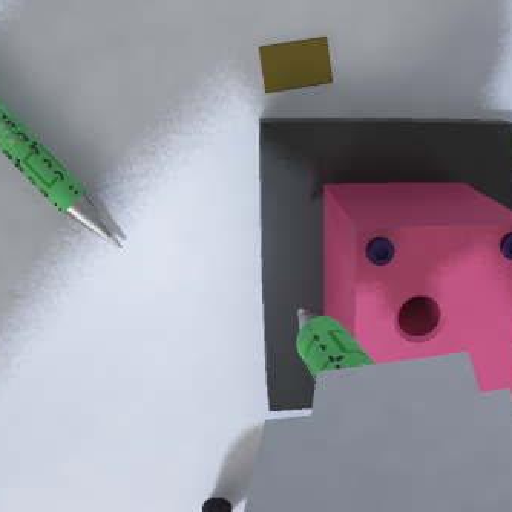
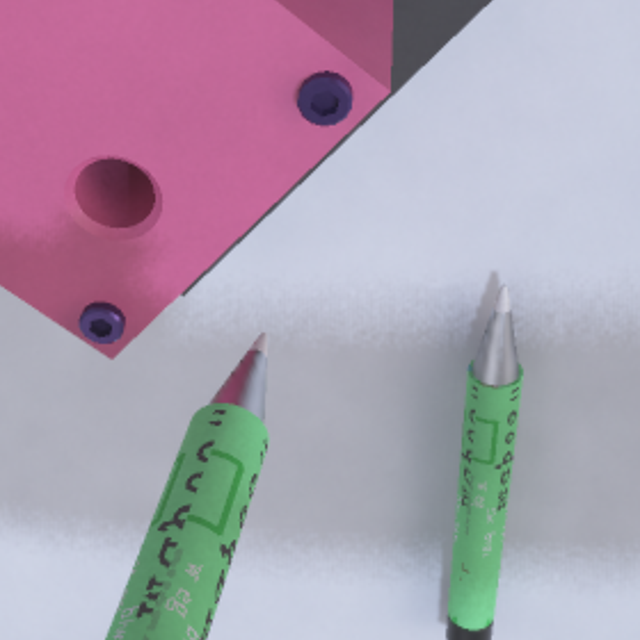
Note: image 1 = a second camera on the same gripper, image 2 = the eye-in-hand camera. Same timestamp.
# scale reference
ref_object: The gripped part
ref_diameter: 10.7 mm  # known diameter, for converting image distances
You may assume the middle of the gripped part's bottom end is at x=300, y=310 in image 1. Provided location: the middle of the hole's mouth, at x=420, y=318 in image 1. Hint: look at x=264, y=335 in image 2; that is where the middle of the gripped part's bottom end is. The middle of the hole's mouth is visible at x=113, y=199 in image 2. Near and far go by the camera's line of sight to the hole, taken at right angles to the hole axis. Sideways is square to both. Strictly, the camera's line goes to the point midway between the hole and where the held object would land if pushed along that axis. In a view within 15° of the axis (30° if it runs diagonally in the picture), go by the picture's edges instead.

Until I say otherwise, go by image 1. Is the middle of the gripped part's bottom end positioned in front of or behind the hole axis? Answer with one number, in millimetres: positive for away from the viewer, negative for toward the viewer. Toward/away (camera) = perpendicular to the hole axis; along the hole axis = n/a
-17

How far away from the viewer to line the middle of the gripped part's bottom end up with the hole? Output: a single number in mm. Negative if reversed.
17

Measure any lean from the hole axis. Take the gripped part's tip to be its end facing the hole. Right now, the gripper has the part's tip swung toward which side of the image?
Left

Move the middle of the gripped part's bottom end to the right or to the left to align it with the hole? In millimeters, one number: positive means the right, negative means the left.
25

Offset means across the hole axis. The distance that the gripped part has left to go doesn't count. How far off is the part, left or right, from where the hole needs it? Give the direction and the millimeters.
25 mm left

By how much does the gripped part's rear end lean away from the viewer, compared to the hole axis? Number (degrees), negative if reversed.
-1.8
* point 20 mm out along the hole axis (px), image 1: x=446, y=352
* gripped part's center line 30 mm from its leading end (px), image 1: x=332, y=355
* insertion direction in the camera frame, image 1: [-0.25, -0.30, 0.92]
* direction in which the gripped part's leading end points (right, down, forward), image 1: [-0.35, -0.21, 0.91]
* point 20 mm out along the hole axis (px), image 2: x=84, y=286
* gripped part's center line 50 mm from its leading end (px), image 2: x=170, y=600
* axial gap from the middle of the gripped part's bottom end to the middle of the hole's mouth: 0 mm
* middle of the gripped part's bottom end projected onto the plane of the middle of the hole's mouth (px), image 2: x=264, y=334
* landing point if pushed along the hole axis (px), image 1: x=300, y=310

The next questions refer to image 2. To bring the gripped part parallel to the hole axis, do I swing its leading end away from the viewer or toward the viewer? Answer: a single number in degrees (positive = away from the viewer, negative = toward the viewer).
1.7

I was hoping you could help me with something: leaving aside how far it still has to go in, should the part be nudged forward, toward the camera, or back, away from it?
forward
